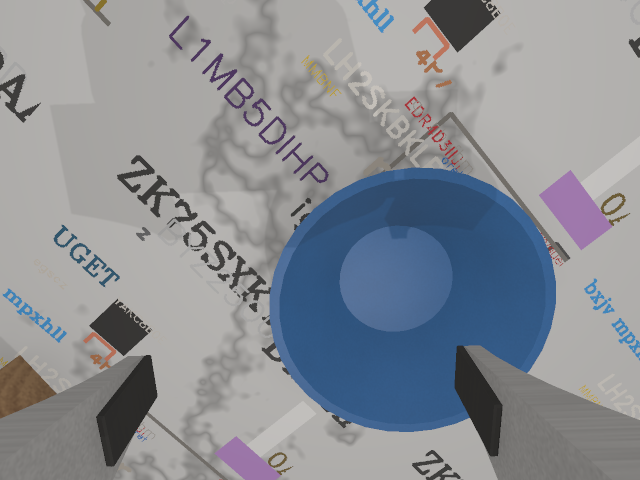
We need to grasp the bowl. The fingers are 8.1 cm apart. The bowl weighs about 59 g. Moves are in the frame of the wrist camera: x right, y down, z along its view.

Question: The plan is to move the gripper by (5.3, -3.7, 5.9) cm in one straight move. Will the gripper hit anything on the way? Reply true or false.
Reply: true
